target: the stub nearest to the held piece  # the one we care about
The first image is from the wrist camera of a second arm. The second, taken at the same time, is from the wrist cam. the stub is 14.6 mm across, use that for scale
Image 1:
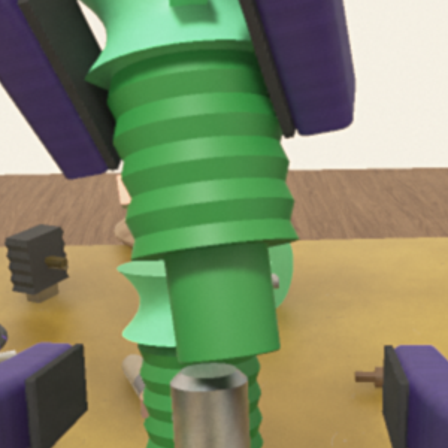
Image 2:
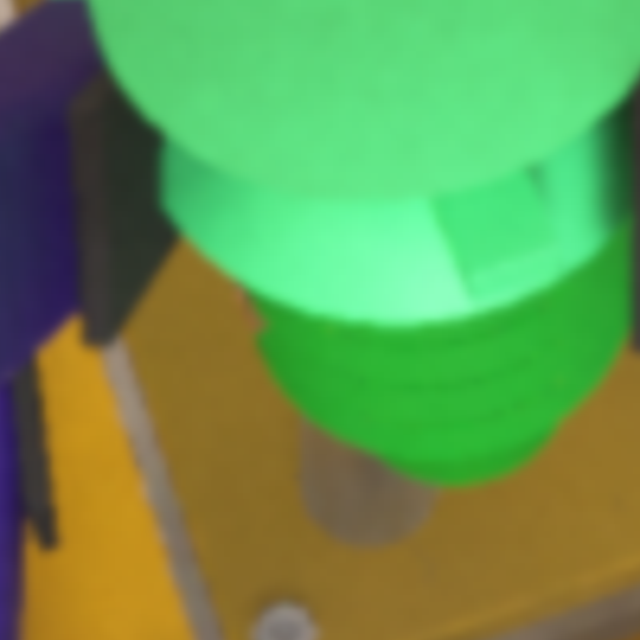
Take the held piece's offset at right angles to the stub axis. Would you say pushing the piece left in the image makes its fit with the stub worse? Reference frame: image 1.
No
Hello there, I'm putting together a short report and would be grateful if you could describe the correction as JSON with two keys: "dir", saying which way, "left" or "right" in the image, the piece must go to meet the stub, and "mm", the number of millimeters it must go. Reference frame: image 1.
{"dir": "left", "mm": 4.1}
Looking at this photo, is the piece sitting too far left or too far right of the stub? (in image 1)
It's sitting too far right.
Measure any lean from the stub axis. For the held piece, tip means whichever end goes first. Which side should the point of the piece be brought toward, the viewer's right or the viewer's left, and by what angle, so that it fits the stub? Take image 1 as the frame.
The viewer's left, 5°
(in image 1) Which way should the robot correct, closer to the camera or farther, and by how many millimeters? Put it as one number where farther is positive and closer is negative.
+6.7 mm
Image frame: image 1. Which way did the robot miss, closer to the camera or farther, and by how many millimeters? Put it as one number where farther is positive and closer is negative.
-6.7 mm
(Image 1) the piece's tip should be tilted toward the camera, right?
no
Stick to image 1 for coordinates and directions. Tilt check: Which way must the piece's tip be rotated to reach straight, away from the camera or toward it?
The tip must be rotated 10° away from the camera.
